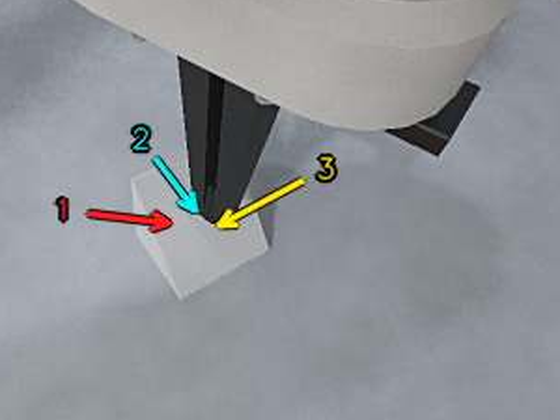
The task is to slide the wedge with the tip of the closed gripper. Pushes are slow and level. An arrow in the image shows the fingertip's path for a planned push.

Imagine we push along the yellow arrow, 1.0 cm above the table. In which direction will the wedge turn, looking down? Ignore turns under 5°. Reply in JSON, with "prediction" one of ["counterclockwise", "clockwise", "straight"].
{"prediction": "clockwise"}

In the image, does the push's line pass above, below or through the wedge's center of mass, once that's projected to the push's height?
Below it

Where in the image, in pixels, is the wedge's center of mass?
(196, 216)

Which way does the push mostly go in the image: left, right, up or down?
left

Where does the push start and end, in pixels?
From (301, 181) to (219, 225)
